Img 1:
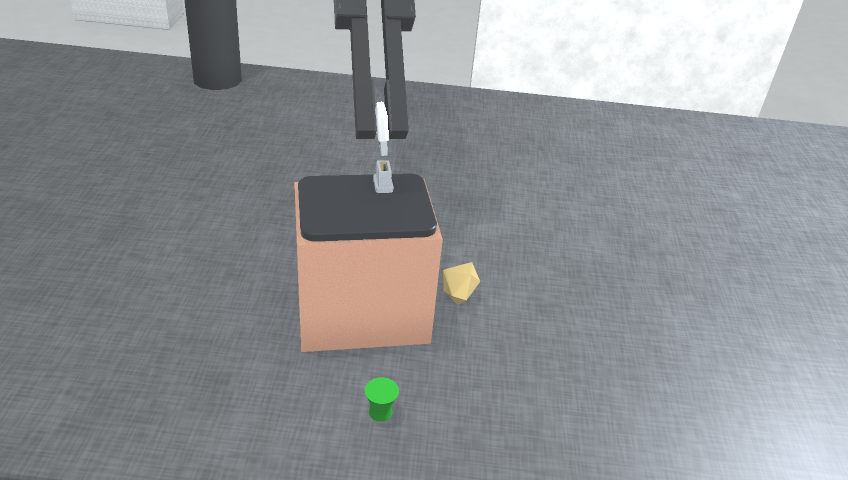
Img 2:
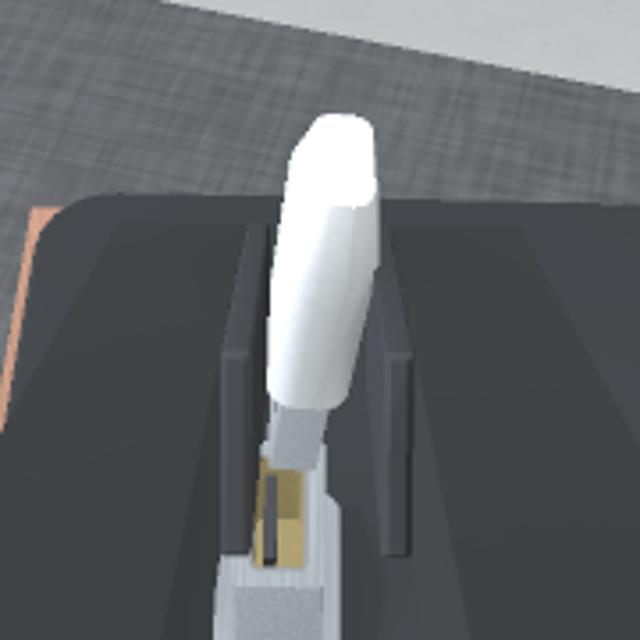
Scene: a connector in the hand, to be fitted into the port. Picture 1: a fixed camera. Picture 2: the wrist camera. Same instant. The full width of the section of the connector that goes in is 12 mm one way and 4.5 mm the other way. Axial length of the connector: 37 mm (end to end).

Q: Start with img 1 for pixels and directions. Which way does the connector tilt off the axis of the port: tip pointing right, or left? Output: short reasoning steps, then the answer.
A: Tip at (383, 151)
30 mm back along its center line: (381, 114)
If it were straight, that would be at (385, 114)
The difference has a component of 4.2 px left
At about 1.44 px/mm, that's 4.2 / 1.44 = 2.9 mm
Its top leans asin(2.9 / 30) = 6° that way, so its tip points right
Answer: Right
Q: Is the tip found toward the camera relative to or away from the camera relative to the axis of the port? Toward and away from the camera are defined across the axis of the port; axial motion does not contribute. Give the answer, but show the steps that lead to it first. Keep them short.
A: Img 1: tip at (383, 151), port at (384, 166)
Img 2: tip at (292, 416), port at (279, 511)
Let g be the gap along the axis, d the offset away from img 1's camera, and s the offset to the right in img 1
s ≈ -0.8 mm
In img 1 it looks 10.4 mm out along the axis: 0.85 g + 0.52 d = 10.4
In img 2 it looks 8.8 mm out along the axis: 0.52 g - 0.85 d + 0.13 s = 8.8
Solving: g = 13.6 mm, d = -2.2 mm
Answer: Toward
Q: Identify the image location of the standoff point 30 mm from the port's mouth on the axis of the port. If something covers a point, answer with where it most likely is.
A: (385, 130)
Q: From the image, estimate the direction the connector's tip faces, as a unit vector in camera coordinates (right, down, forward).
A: [0.02, 0.80, 0.60]
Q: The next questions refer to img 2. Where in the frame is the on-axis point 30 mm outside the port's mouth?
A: (282, 329)
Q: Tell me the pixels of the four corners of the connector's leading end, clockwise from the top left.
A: (271, 362), (316, 365), (315, 473), (267, 469)
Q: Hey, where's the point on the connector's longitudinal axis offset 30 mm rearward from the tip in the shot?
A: (332, 216)
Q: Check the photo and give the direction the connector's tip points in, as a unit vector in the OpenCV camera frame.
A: [-0.12, 0.70, 0.70]
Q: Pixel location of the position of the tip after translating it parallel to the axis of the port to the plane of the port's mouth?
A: (290, 493)
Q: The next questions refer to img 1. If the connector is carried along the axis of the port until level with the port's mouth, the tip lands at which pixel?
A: (382, 167)
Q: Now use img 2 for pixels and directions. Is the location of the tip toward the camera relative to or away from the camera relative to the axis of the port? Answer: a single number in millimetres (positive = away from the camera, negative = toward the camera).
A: 2.1
